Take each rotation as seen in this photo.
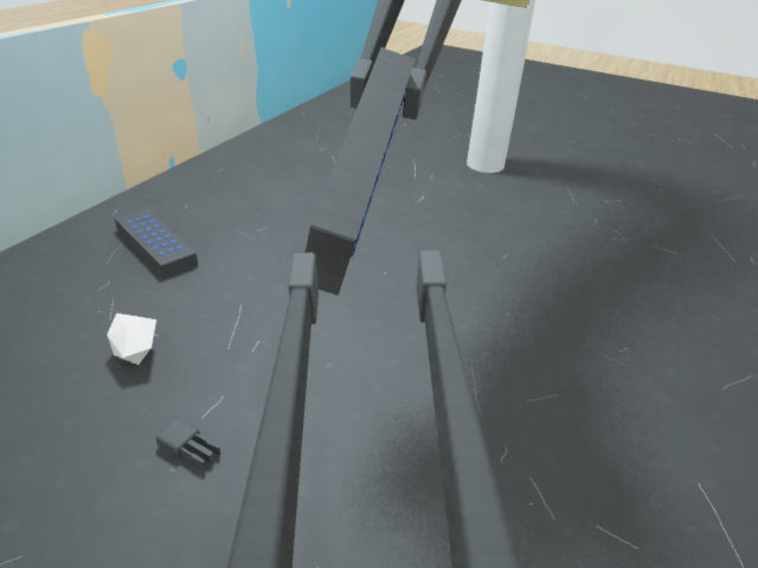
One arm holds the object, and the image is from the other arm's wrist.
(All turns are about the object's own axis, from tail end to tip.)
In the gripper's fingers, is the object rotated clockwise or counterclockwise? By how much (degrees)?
clockwise, 10°
